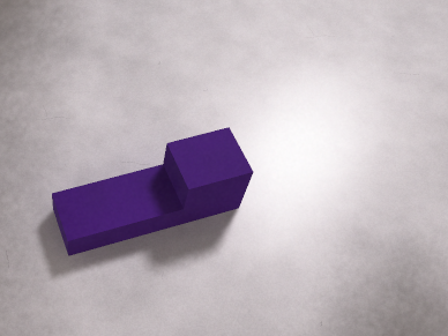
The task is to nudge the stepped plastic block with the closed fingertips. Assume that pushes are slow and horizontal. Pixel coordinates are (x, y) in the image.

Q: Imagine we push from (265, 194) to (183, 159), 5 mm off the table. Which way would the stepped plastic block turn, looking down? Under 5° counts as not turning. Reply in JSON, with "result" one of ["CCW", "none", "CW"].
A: {"result": "CCW"}
